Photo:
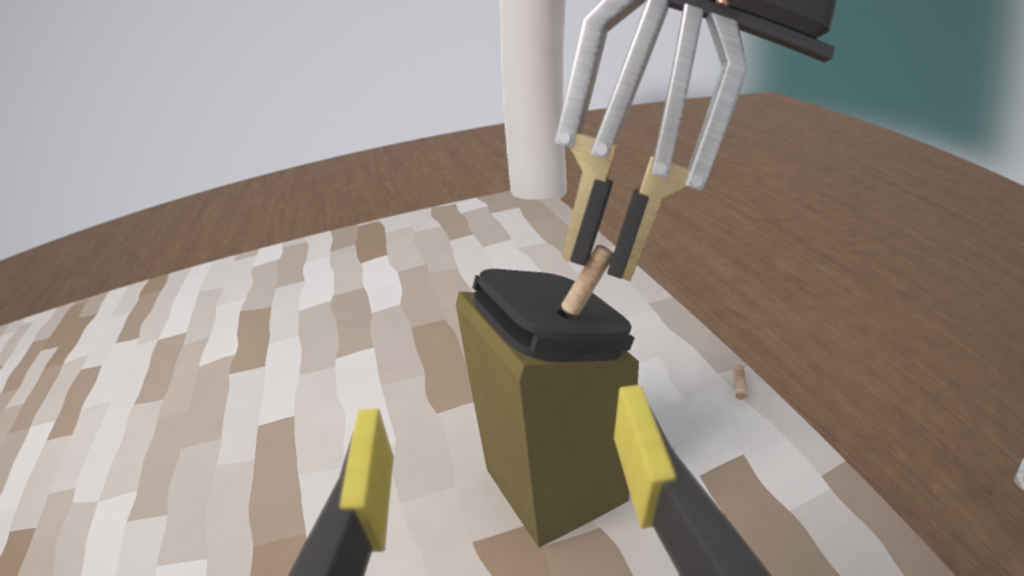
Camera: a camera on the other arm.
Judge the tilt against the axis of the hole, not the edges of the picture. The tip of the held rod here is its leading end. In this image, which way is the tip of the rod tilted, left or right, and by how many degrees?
Left, 12 degrees
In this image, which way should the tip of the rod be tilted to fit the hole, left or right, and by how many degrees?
Right, 12 degrees
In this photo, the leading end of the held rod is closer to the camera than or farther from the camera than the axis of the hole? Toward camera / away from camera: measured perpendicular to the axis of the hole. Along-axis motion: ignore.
closer
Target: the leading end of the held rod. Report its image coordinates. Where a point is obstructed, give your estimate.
x=569, y=311
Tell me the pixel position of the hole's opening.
x=568, y=314
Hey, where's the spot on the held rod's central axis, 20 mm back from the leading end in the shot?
x=592, y=272
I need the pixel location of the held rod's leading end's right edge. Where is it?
x=575, y=315
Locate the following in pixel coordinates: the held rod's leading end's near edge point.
x=568, y=313
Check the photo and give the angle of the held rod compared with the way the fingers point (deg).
12
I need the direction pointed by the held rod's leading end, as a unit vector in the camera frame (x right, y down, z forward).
[-0.46, 0.83, 0.33]
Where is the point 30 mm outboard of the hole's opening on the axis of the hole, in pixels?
x=589, y=250
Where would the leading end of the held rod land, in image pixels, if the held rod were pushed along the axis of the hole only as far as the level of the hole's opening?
x=567, y=316
